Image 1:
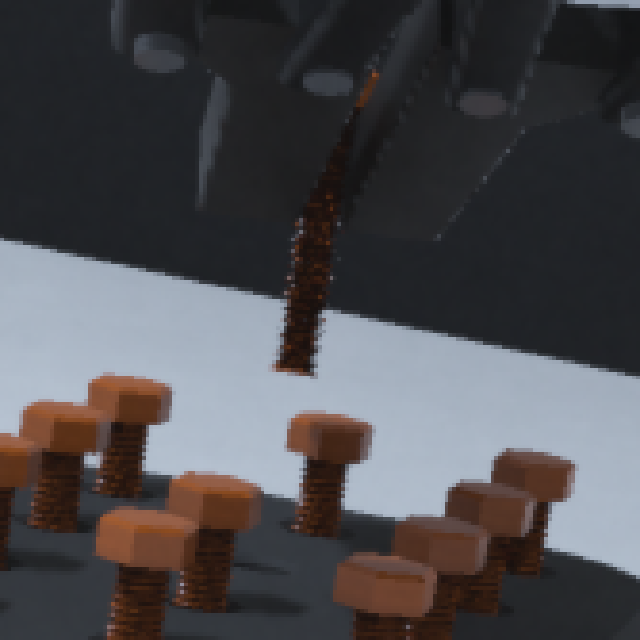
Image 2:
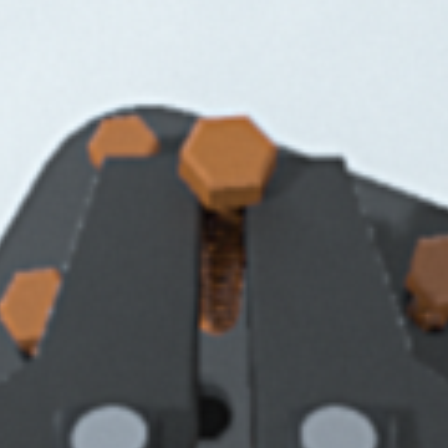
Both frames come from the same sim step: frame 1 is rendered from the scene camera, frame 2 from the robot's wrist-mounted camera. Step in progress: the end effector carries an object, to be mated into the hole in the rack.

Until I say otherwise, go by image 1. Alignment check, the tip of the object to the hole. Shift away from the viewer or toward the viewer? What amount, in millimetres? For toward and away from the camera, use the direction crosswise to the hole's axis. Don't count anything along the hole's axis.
4.6 mm toward

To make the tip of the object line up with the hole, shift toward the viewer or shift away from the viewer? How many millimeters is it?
4.6 mm toward

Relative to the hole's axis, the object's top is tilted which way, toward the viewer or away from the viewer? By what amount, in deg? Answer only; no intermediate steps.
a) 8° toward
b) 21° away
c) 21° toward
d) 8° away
d
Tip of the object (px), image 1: [294, 373]
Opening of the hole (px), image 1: [261, 563]
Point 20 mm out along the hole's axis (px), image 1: [290, 362]
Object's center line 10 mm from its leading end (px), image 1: [310, 271]
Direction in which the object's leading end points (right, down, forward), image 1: [-0.17, 0.98, 0.14]
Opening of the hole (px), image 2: [206, 409]
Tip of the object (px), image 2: [217, 313]
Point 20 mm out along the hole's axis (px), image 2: [204, 349]
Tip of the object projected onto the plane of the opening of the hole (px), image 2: [217, 370]
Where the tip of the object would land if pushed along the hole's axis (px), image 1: [268, 555]
